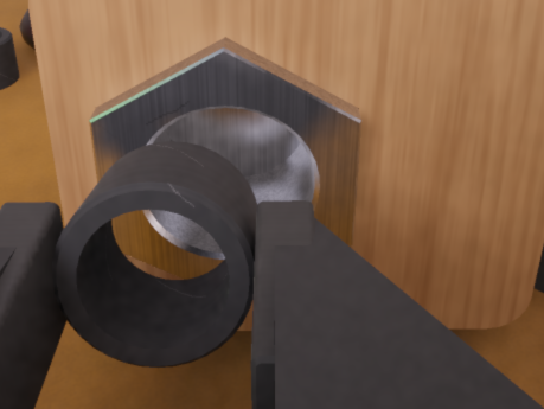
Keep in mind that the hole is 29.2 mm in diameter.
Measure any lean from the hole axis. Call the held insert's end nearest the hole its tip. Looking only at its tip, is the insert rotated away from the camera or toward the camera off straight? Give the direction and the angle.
Away from the camera, 13°
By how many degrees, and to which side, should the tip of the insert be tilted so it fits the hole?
3° to the left
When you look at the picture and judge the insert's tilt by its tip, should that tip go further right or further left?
The tip should go further left.
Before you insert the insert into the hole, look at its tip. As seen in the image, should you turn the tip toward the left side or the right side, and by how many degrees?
The left side, 3 degrees
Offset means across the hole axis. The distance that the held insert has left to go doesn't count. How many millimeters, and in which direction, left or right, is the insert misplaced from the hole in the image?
7 mm, left
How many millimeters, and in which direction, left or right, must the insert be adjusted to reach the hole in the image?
7 mm, right
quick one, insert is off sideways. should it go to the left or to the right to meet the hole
to the right
